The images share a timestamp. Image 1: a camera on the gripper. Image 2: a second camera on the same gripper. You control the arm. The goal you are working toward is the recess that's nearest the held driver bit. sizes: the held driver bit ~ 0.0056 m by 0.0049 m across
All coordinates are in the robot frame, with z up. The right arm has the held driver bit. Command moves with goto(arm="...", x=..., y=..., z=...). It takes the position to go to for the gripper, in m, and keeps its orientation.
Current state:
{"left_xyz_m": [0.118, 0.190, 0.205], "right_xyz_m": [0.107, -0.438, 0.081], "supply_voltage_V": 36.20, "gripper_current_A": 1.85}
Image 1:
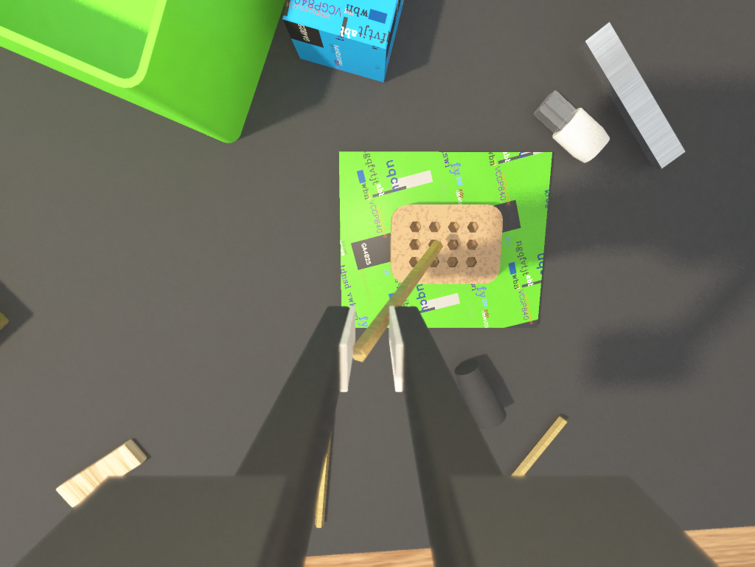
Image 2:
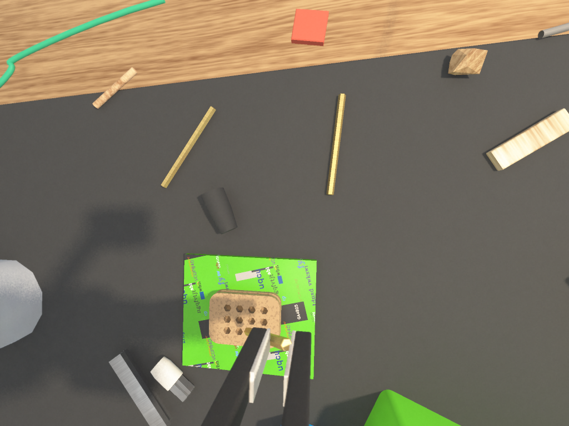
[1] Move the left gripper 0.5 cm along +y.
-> goto(arm="left", x=0.118, y=0.195, z=0.205)
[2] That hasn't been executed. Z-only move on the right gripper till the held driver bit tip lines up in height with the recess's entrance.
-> goto(arm="right", x=0.107, y=-0.438, z=0.066)
